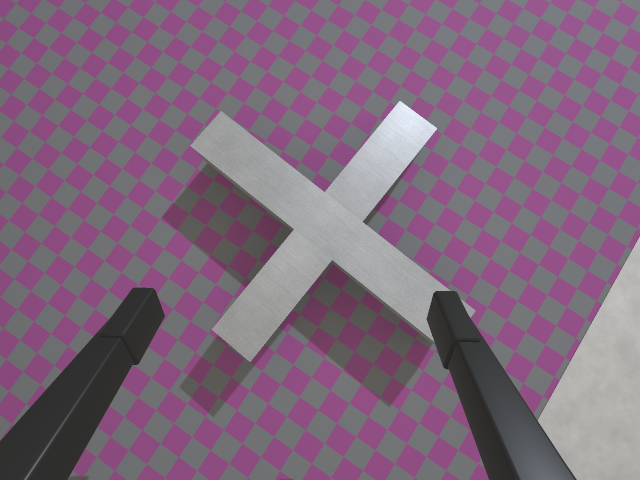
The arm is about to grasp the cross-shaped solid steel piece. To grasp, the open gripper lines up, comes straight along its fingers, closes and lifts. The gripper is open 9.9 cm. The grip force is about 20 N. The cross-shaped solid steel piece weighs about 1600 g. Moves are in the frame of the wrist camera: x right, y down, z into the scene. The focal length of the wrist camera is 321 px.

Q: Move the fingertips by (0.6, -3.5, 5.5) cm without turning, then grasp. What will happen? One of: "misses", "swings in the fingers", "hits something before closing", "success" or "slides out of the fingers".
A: slides out of the fingers

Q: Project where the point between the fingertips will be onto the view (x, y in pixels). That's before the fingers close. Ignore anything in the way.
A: (313, 219)

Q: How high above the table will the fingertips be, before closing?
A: 2.1 cm

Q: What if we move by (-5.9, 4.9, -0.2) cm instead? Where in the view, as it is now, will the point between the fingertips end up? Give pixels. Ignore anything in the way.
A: (131, 441)

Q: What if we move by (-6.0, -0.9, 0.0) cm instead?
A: (132, 280)

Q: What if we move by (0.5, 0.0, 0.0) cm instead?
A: (308, 304)

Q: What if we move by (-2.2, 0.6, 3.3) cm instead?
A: (252, 302)

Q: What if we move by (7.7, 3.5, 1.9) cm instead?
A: (476, 376)

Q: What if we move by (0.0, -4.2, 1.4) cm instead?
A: (297, 195)

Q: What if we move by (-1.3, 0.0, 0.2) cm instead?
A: (260, 303)

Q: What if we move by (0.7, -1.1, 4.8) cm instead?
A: (315, 264)
